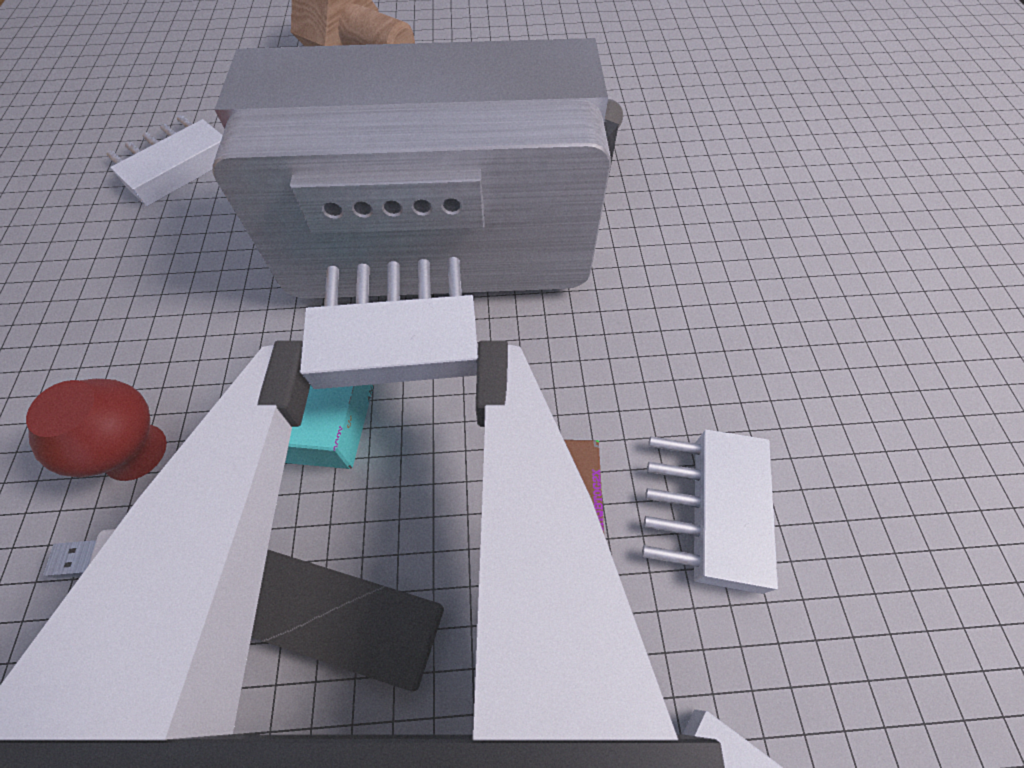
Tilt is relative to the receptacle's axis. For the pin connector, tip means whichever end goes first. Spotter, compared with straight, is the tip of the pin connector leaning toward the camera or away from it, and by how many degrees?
Toward the camera, 2°

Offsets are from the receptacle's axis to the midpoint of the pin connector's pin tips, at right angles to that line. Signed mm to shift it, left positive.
2 mm

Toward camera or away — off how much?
6 mm away from the camera.

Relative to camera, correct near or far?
Near

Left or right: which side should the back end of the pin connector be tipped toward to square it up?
Left
